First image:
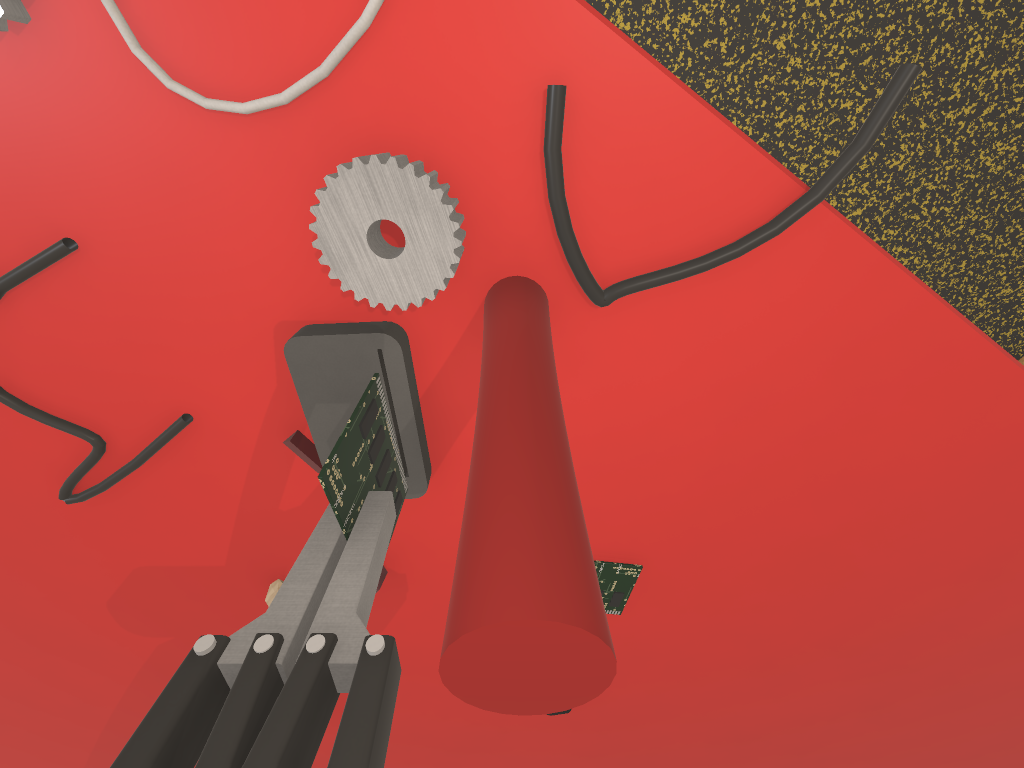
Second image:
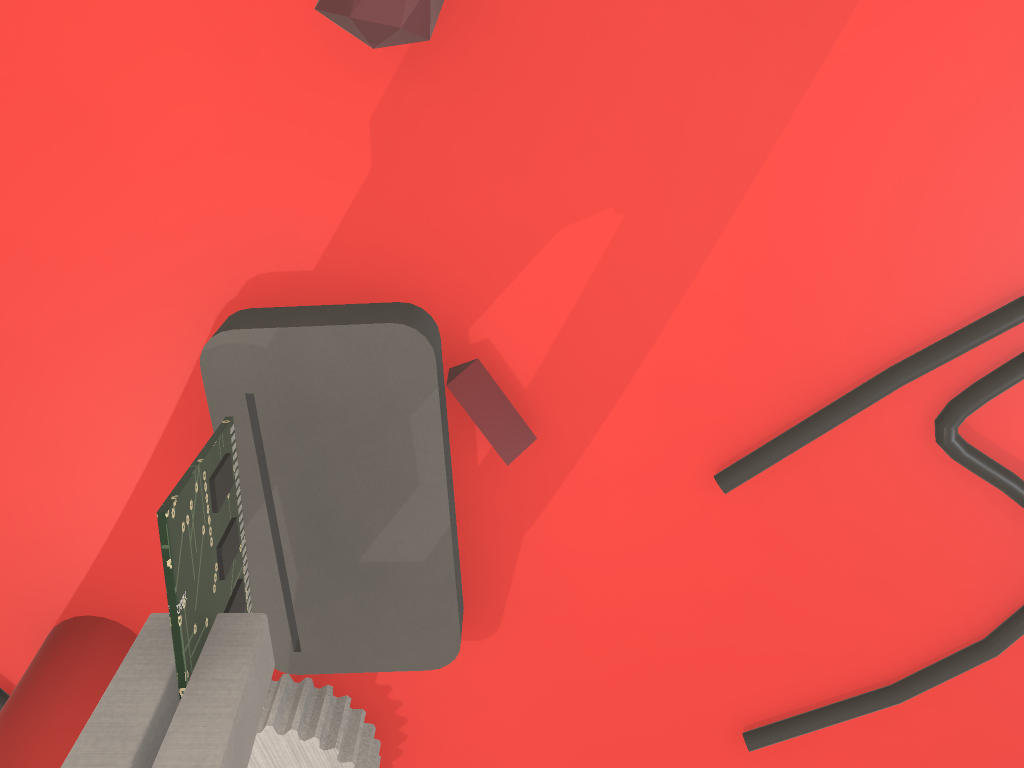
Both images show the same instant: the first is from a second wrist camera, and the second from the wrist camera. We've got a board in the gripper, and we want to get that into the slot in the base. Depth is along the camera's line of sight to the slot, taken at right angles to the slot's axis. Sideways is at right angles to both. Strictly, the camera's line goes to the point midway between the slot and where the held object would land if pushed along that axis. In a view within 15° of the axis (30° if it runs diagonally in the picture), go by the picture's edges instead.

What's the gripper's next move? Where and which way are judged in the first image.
Swing the board's back end 11° towards the camera, pivoting on its leading end. Twist it 3° counterclockwise, as seen from its back end. Move the board 2.7 mm left and 1.7 mm away from the camera. Then push it straight in.
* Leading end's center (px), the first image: (393, 437)
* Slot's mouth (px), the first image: (394, 418)
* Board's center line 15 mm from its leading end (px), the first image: (382, 463)
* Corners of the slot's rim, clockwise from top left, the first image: (377, 351), (382, 351), (408, 475), (404, 475)
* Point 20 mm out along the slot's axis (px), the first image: (383, 445)
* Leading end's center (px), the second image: (244, 571)
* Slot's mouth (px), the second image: (275, 532)
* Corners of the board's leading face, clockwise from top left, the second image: (226, 423), (234, 422), (261, 706), (254, 707)
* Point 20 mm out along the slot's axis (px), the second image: (252, 584)
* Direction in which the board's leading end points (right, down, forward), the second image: [-0.09, -0.27, 0.96]
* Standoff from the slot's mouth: 14.9 mm
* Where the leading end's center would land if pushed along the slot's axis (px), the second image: (262, 533)
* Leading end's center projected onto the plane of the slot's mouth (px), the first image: (401, 418)

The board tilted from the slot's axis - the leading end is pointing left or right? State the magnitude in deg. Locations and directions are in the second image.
1° left

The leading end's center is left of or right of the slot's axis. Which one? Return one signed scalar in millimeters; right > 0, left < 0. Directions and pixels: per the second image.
-2.7

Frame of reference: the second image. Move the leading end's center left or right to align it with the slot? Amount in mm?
2.7 mm right

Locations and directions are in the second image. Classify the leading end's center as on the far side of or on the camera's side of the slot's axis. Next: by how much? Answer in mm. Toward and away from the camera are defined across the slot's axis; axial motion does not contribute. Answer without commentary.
1.8 mm to the far side
